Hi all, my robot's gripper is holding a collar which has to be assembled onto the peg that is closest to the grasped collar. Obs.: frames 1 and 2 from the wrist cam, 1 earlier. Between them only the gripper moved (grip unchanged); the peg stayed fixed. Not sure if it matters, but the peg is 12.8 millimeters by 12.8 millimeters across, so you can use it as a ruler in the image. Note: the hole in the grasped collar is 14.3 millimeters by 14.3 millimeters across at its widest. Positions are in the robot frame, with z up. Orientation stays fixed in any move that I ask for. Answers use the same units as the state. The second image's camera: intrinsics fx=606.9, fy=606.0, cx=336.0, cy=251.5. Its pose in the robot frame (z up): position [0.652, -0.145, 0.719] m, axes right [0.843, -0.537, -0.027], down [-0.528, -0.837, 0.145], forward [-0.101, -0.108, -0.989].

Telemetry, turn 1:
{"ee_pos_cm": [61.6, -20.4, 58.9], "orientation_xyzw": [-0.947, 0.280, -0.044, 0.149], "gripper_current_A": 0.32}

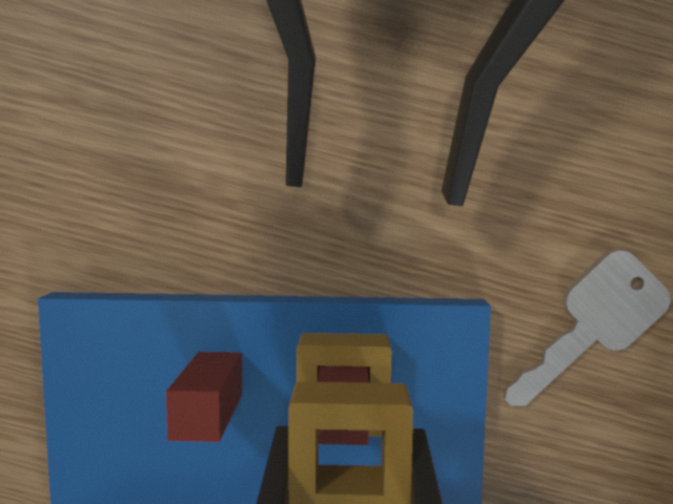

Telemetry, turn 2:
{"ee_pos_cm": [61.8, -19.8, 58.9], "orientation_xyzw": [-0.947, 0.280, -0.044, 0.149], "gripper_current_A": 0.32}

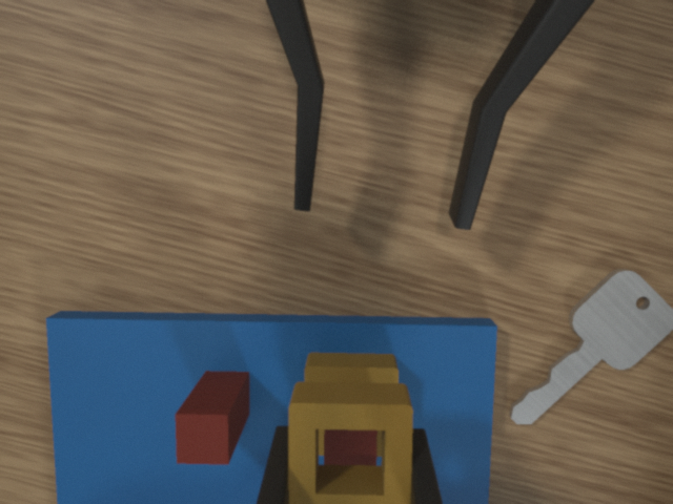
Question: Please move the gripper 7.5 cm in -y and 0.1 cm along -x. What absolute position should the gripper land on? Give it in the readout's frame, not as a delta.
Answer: [61.7, -27.3, 58.9]
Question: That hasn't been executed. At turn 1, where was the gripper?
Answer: [61.6, -20.4, 58.9]
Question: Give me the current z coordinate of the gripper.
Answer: 58.9 cm
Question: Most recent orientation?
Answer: [-0.947, 0.280, -0.044, 0.149]
